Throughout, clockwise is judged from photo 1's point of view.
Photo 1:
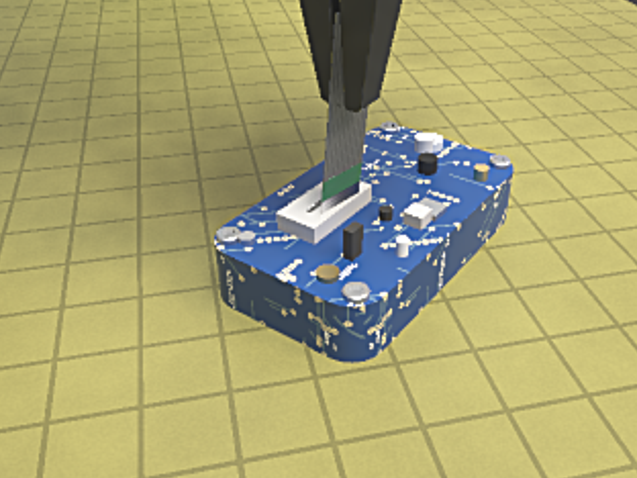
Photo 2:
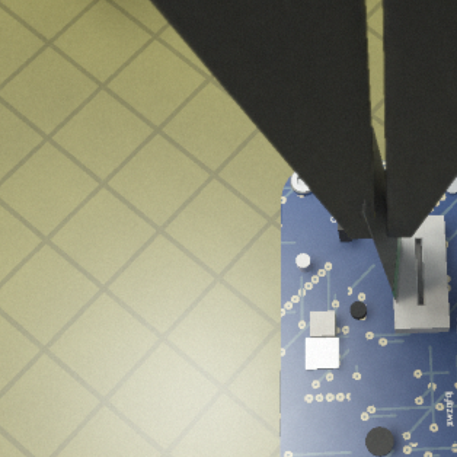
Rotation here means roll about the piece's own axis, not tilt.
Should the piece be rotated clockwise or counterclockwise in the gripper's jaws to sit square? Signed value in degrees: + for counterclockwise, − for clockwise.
7.1
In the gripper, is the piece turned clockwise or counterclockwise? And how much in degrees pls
7.1° clockwise
